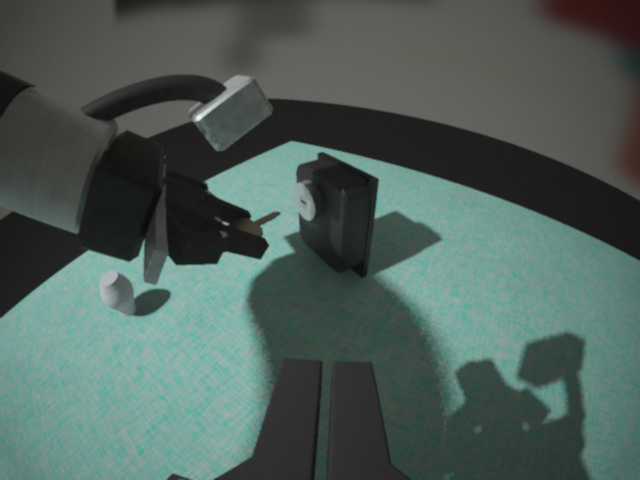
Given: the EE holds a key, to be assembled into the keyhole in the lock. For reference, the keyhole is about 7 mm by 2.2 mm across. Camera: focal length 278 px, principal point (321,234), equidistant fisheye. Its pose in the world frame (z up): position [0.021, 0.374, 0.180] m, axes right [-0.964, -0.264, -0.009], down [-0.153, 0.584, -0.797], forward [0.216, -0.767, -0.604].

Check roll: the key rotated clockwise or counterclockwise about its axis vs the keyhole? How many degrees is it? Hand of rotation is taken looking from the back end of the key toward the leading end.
Can't tell exactly from this view: somewhere between 6 degrees clockwise and 44 degrees counterclockwise. I'd look again from closer, or from another side.
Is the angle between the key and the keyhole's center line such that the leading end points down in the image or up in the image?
up
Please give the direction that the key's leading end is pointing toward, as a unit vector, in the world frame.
[-0.49, -0.87, -0.01]
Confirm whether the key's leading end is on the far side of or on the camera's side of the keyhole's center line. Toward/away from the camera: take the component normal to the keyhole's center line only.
camera's side
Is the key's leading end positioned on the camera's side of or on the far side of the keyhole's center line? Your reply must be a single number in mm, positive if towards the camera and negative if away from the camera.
6
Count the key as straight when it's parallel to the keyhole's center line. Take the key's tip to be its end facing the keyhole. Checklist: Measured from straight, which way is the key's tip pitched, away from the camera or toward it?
The tip is pitched 8° away from the camera.
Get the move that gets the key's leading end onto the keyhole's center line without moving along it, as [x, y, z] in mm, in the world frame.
[4.7, -3.8, -2.4]
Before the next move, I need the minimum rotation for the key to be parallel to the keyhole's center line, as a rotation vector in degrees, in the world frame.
[0, 0, -9]
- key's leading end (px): (279,212)
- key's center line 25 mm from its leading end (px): (251,227)
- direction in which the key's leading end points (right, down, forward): [0.70, -0.43, 0.57]
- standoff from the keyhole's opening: 24 mm
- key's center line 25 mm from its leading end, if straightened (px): (248,224)
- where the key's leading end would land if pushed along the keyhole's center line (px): (307,202)
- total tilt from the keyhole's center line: 9 degrees
